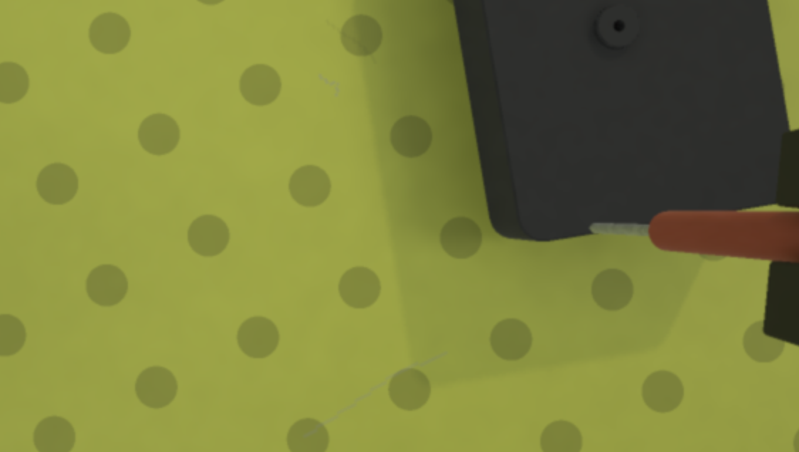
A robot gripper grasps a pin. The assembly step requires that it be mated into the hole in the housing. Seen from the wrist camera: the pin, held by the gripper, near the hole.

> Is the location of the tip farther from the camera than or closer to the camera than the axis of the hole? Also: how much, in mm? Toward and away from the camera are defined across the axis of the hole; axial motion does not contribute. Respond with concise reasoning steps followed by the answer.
Tip at x=590, y=227, hole at x=619, y=25
Gap along the axis ≈ 26.7 mm
Pushed straight in, it lands at x=545, y=225
Its miss has a component of 124.5 px closer to the camera
Scale that way ≈ 4.61 px/mm
Offset = 124.5 / 4.61 = 27.0 mm
So: 27.0 mm closer
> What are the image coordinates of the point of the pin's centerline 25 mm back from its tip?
x=646, y=230
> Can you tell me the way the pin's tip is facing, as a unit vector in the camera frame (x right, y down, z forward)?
[0.00, 0.02, 1.00]
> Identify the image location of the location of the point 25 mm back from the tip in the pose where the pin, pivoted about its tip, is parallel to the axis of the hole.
x=646, y=230
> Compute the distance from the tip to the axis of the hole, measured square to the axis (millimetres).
46.3
